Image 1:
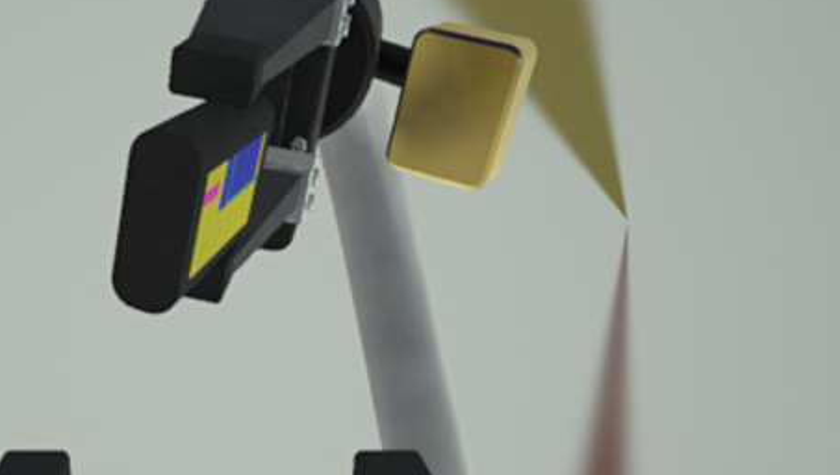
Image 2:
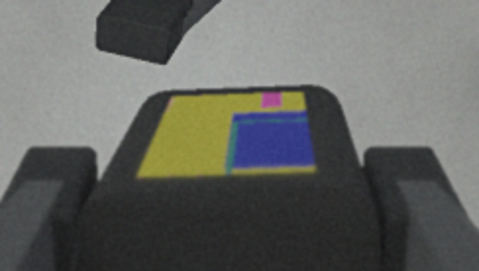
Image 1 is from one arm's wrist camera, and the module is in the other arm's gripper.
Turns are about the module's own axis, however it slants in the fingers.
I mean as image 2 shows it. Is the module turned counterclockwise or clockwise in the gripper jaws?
Counterclockwise
